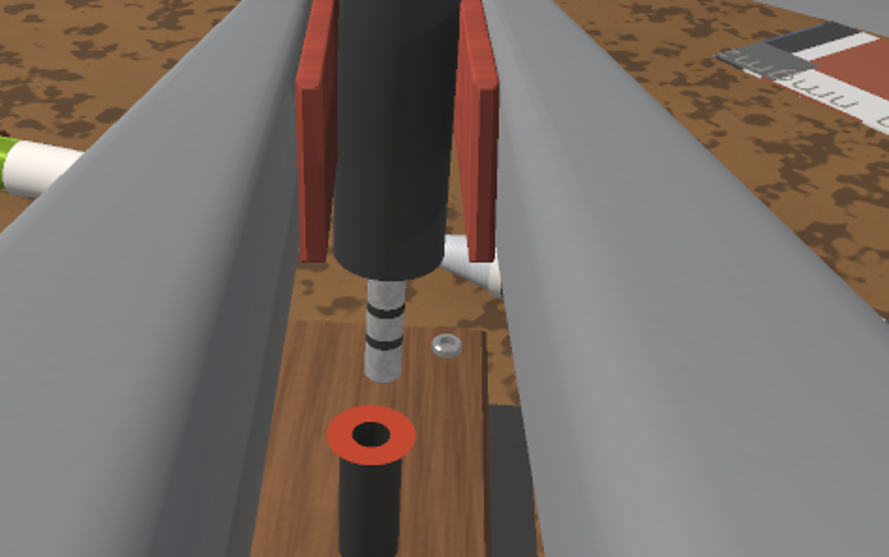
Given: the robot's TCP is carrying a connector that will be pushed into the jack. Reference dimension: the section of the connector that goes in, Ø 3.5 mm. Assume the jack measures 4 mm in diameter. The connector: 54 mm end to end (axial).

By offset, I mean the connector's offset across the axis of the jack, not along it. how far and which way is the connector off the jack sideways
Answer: 1 mm right

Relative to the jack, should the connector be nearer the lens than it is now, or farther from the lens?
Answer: Farther

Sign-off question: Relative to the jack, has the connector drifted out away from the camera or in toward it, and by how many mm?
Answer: In toward the camera, 5 mm

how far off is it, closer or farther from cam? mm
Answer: closer, 5 mm
